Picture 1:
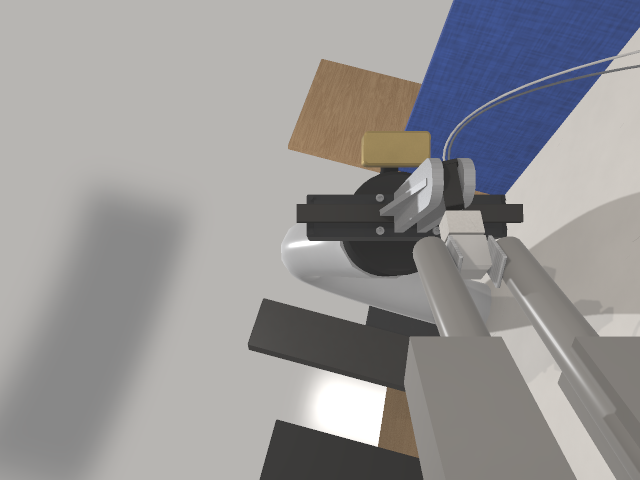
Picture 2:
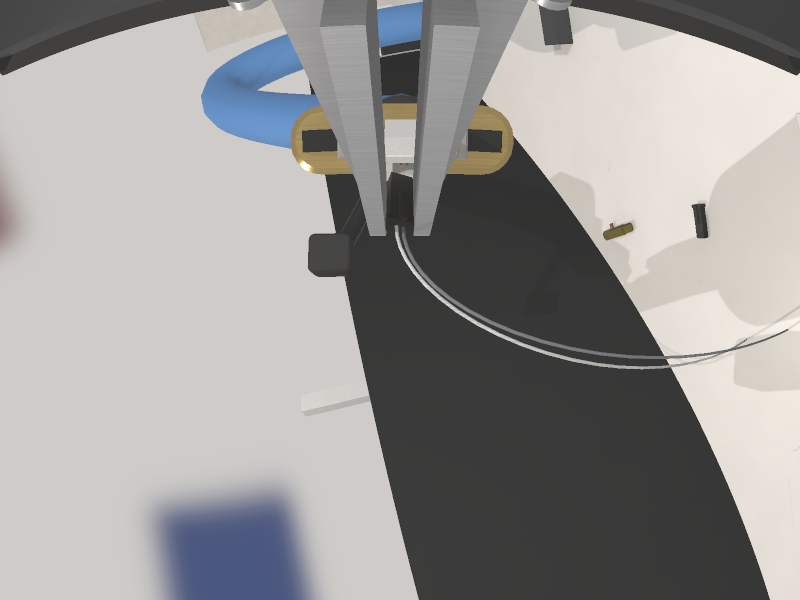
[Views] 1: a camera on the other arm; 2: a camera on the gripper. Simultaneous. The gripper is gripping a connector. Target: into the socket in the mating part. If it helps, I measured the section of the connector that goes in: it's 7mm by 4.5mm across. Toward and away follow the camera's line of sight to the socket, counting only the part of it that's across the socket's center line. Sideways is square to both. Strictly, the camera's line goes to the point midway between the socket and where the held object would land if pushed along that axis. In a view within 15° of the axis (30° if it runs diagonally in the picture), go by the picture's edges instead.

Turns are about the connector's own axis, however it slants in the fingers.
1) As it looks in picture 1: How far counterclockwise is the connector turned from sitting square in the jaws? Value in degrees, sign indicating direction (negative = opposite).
19
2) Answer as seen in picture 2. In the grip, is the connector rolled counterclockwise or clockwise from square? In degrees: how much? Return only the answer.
clockwise, 19°
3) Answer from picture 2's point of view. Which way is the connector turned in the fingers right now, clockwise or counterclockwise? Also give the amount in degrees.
clockwise, 19°
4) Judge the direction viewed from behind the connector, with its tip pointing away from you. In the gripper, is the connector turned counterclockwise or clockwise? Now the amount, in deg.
clockwise, 19°
